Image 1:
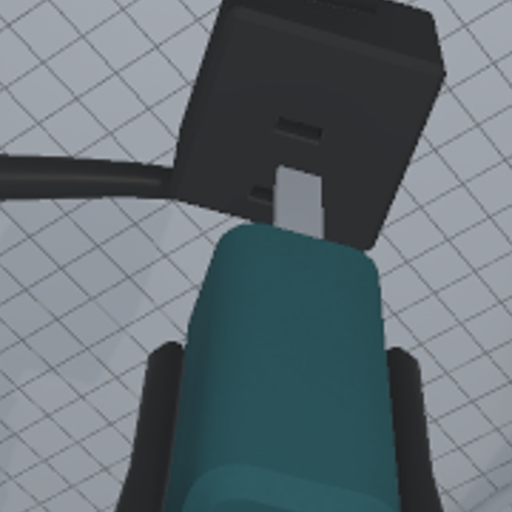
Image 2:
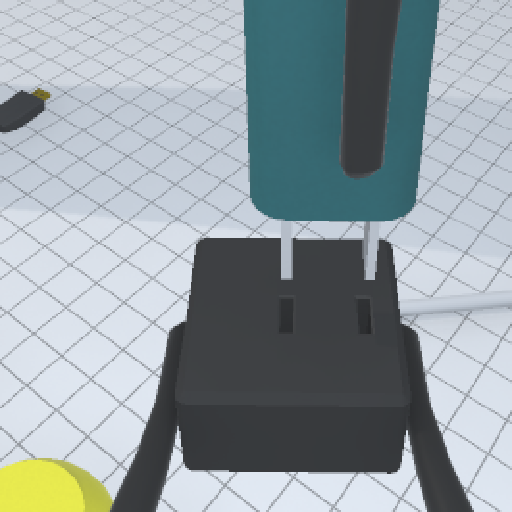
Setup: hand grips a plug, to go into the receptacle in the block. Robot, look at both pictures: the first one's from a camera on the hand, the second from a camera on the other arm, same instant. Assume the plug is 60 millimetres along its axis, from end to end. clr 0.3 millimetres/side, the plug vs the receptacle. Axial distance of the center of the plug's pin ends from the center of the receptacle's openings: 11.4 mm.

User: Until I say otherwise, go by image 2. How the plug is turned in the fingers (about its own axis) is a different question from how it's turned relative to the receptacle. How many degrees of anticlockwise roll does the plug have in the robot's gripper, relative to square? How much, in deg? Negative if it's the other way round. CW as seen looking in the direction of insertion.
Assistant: -17
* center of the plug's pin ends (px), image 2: (327,265)
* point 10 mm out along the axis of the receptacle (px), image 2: (327,271)
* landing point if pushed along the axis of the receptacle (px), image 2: (325,314)
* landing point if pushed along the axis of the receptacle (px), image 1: (286,164)
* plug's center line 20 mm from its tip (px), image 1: (282,304)

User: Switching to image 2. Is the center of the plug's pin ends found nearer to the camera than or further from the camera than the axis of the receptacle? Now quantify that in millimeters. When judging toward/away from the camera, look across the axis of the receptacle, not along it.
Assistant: 0.0 mm

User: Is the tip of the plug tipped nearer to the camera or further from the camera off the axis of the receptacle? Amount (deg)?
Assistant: 0°
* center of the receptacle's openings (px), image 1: (286,164)
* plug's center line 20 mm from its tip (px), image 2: (331,167)

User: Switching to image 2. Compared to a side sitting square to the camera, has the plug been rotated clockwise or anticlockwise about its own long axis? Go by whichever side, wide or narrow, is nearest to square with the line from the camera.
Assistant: anticlockwise
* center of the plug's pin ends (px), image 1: (284,210)
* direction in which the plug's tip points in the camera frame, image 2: [0.00, 0.83, 0.55]
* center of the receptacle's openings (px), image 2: (325,314)
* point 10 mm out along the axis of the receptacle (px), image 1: (285,204)

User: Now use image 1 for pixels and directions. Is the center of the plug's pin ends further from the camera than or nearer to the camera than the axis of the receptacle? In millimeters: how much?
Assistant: 0.0 mm
